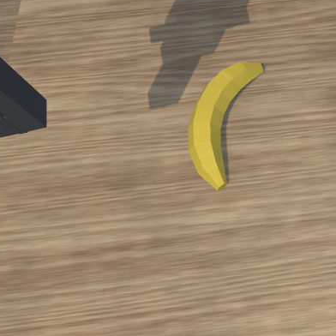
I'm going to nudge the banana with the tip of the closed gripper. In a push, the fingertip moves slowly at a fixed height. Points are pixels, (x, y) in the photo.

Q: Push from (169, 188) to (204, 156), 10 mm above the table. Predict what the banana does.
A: It slides, and turns counterclockwise by about 15° (seen from above).
